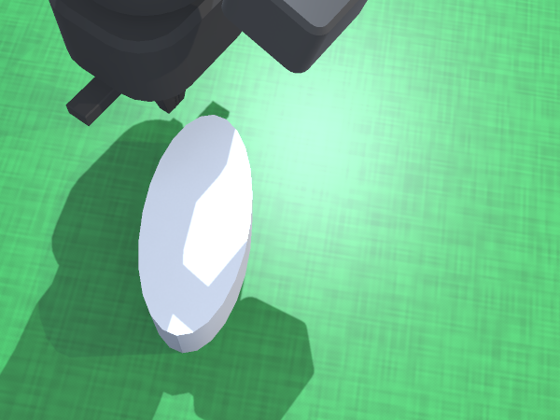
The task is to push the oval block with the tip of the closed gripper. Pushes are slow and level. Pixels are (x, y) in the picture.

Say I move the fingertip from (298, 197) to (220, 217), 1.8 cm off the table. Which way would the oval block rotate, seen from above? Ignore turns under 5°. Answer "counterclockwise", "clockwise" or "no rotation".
no rotation
